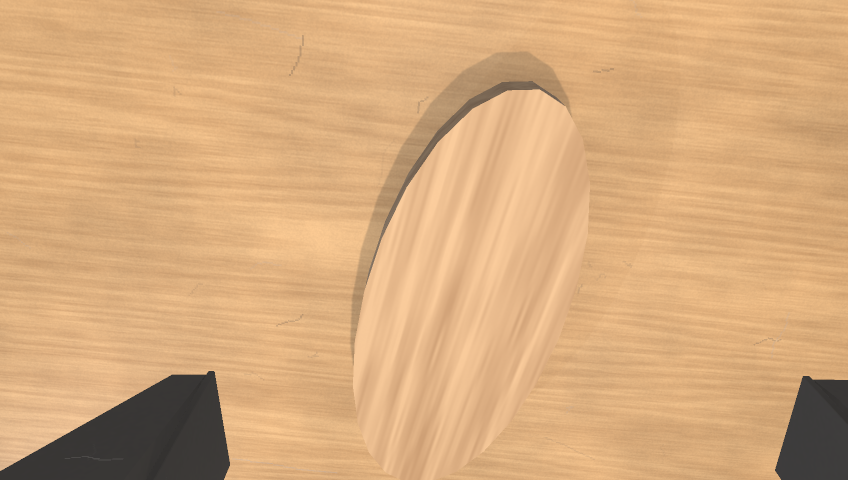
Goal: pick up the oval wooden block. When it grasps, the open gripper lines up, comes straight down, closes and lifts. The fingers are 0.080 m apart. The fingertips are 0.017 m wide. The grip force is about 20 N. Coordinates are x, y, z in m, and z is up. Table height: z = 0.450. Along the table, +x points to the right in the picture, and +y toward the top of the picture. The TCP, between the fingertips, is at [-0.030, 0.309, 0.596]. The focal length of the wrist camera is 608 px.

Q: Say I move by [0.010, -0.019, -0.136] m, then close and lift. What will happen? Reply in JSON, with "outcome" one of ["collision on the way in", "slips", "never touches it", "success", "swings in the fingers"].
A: {"outcome": "success"}

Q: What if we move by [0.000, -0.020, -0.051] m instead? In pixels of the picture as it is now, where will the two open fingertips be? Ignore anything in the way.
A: [304, 341] and [649, 343]

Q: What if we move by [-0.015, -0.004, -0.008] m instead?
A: [147, 402] and [656, 406]
